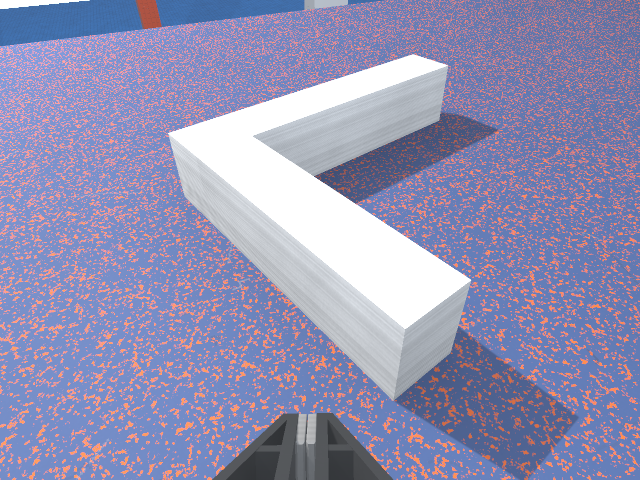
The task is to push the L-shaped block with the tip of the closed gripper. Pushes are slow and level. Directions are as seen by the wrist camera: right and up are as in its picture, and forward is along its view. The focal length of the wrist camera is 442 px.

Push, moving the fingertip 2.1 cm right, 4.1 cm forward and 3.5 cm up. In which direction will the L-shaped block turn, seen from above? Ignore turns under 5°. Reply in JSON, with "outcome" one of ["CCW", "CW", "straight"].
{"outcome": "CCW"}
